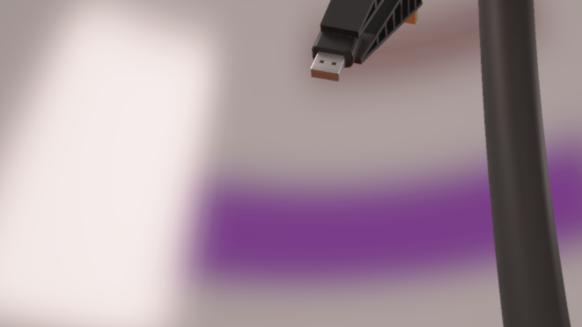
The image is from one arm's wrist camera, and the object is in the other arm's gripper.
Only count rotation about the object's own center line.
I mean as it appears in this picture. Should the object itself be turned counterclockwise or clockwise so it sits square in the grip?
counterclockwise
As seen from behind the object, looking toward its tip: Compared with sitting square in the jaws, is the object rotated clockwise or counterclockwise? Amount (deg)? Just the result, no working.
counterclockwise, 4.3 degrees
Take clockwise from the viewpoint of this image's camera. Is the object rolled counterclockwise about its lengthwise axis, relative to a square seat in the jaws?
no
